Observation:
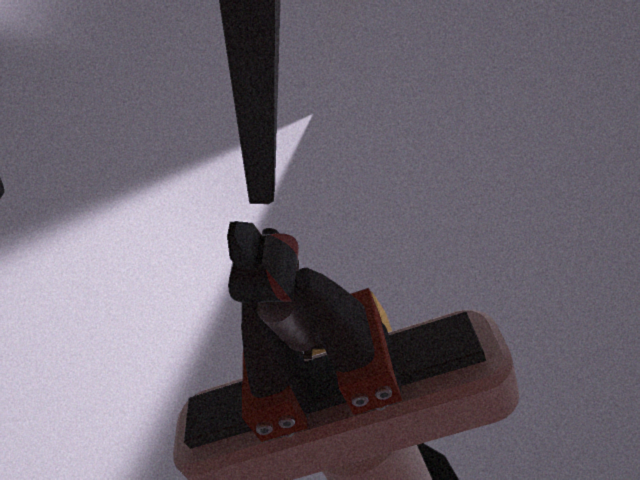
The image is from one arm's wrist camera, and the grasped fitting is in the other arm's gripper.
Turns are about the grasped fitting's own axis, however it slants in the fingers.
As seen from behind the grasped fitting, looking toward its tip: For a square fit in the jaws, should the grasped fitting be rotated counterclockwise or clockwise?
clockwise

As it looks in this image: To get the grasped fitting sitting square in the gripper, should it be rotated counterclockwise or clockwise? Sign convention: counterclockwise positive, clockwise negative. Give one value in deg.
+18

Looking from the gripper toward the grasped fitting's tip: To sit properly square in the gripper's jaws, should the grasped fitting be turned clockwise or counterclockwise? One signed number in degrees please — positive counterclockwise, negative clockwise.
-18
